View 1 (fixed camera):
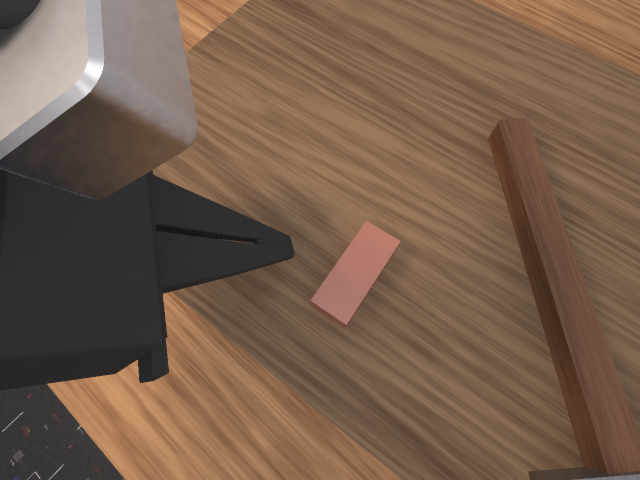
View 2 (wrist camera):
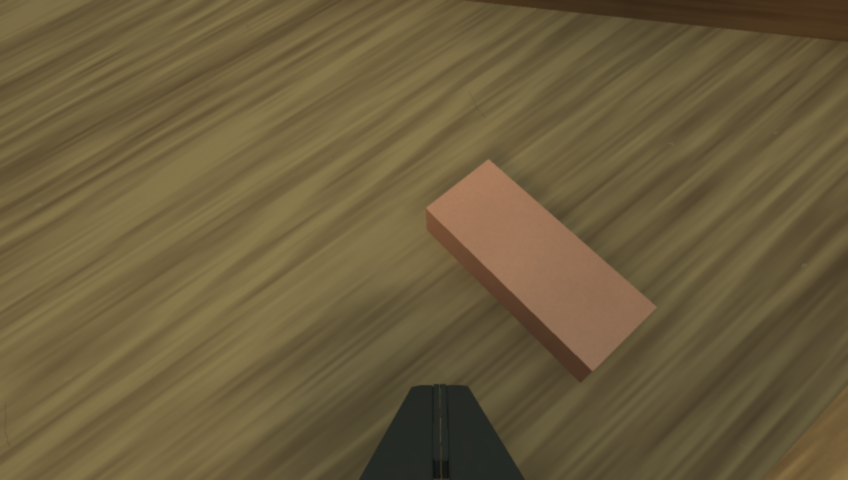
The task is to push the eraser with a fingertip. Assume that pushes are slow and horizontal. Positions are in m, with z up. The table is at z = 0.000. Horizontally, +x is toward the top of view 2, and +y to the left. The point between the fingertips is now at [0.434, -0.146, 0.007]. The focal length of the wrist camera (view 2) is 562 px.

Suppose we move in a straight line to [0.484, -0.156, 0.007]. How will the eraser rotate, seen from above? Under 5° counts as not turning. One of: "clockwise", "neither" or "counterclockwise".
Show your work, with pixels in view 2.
The push goes from [439, 392] to [472, 210].
In view 2, it goes mostly up.
The center of mass is at [532, 265].
The push's line passes left of the center of mass.
Pushing up, left of the center of mass, turns it clockwise.
Answer: clockwise
